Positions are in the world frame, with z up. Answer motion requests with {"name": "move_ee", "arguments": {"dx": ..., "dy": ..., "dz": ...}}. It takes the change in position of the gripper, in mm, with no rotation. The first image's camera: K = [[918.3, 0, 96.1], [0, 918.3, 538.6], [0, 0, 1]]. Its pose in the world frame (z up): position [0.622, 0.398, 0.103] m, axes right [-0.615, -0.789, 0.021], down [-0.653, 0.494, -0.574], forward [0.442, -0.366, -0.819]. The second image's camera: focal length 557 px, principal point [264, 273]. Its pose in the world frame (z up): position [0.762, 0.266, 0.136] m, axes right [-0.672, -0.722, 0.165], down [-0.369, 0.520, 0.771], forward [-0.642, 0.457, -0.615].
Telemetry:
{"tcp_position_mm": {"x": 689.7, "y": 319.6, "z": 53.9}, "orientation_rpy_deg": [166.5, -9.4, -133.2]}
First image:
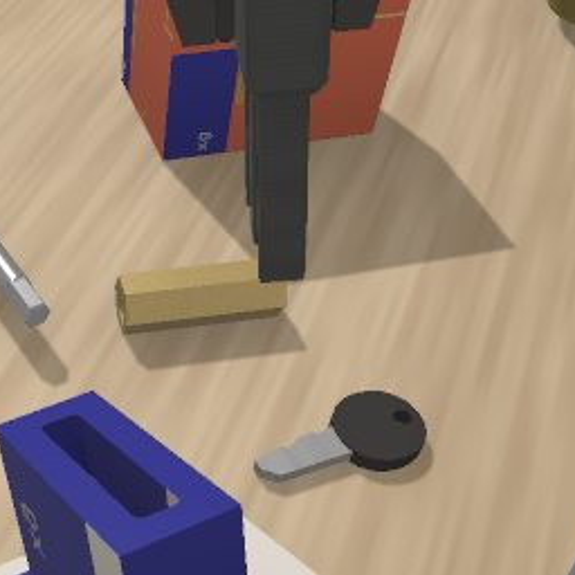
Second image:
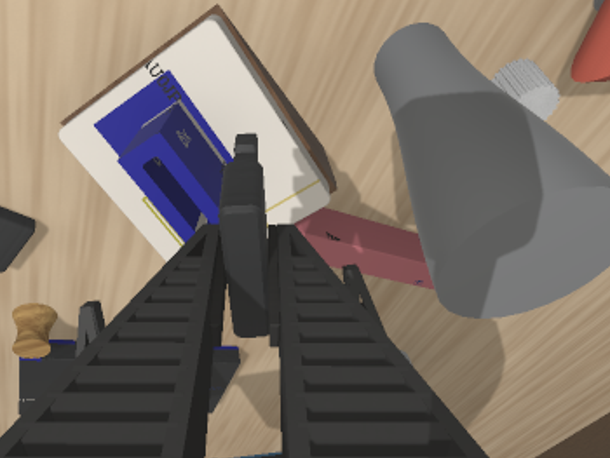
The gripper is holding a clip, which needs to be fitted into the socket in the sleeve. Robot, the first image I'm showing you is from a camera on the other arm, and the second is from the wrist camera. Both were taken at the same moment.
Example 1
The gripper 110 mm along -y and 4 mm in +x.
{"name": "move_ee", "arguments": {"dx": 4.0, "dy": -110.0, "dz": 0.0}}

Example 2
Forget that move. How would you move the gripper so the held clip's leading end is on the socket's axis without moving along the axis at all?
{"name": "move_ee", "arguments": {"dx": 4.7, "dy": 27.1, "dz": 0.1}}
